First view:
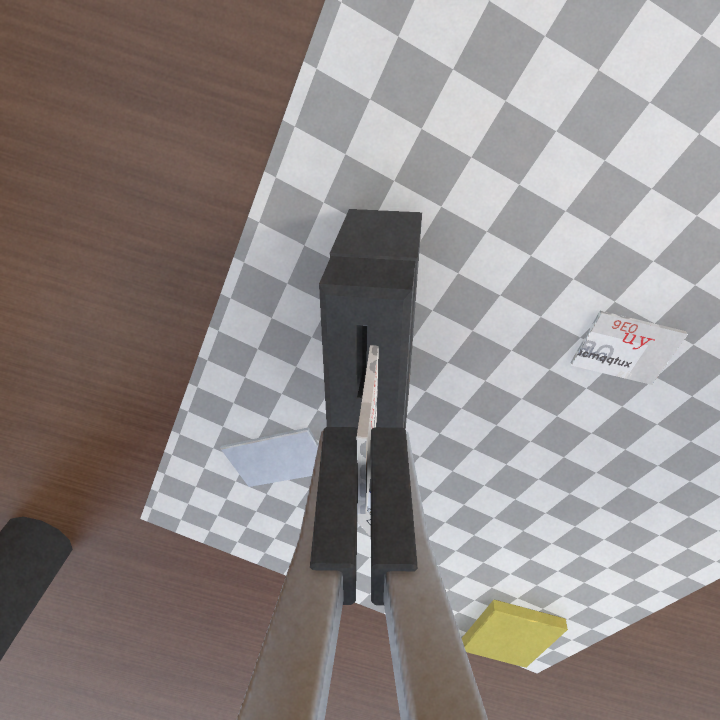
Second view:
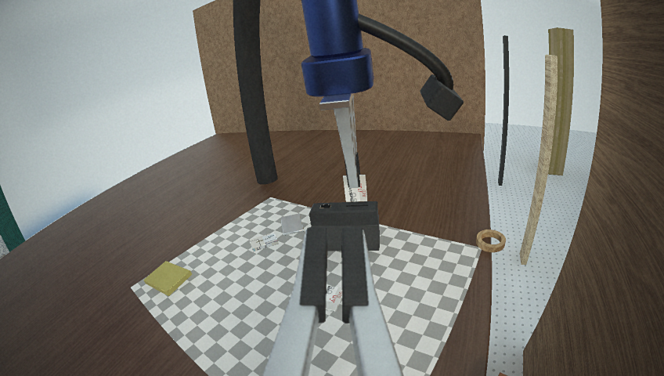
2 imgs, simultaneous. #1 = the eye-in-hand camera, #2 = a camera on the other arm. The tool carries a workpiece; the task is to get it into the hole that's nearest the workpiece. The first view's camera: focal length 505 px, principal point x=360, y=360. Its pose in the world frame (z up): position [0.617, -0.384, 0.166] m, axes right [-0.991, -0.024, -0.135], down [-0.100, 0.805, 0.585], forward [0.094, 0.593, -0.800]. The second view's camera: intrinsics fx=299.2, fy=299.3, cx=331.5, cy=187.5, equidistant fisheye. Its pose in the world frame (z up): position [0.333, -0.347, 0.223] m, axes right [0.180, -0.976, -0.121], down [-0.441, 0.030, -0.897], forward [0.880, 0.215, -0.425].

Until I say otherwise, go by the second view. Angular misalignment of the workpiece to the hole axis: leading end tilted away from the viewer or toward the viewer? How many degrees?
2° away

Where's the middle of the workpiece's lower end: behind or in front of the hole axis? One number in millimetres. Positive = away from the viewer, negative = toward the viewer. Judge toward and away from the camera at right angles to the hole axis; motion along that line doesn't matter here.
-4.3

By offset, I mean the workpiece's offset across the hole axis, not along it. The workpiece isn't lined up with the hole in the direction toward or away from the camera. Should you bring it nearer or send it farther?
Farther
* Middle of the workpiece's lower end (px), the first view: x=373, y=383
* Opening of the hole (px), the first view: x=361, y=364
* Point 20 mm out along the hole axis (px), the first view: x=350, y=413
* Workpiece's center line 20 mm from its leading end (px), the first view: x=366, y=437
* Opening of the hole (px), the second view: x=357, y=205
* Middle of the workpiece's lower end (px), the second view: x=356, y=201
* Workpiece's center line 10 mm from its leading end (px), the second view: x=355, y=193
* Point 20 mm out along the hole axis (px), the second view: x=355, y=189
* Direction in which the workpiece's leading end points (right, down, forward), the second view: [0.13, 0.88, 0.46]
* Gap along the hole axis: 8.1 mm
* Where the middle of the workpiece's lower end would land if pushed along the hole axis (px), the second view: x=357, y=207
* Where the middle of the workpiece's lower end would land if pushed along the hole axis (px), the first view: x=376, y=364
